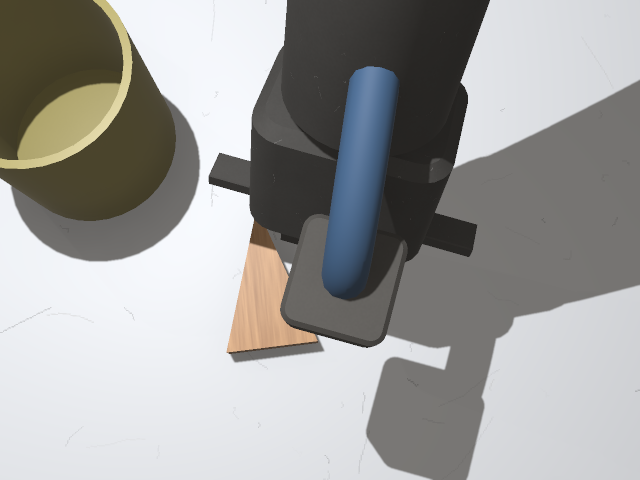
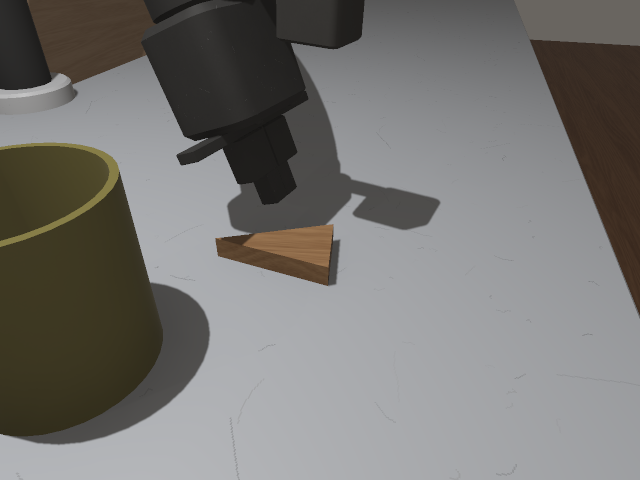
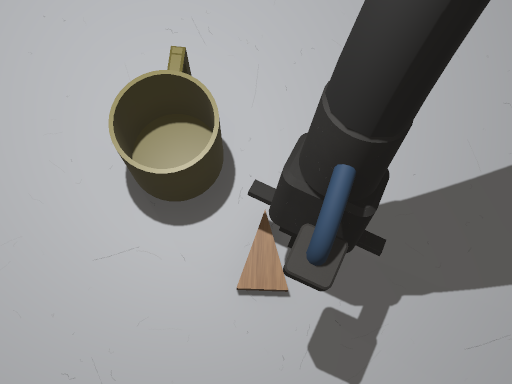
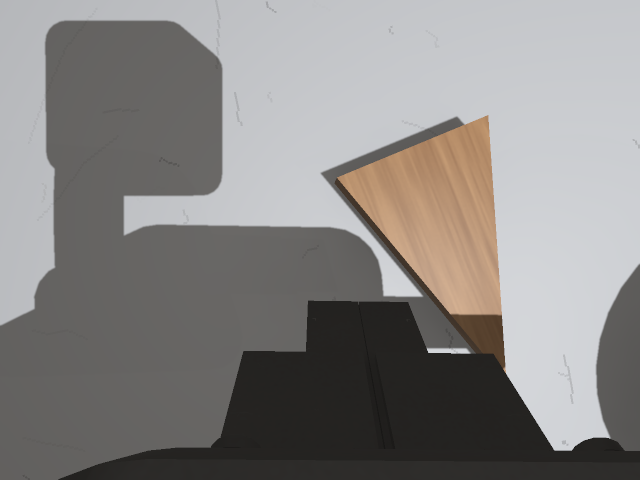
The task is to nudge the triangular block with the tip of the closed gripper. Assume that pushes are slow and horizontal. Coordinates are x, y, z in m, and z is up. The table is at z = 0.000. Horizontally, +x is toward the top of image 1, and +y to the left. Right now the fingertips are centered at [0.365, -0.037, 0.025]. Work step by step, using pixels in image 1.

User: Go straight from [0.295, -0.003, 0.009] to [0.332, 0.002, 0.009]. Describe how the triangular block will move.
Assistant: Center of mass: [267, 300]
Path: [255, 418] to [247, 338]
Looking along the push, its line passes 0.011 m left of the center of mass.
Pushing on the left turns it clockwise.
Answer: It slides, and turns clockwise by about 25° (seen from above).
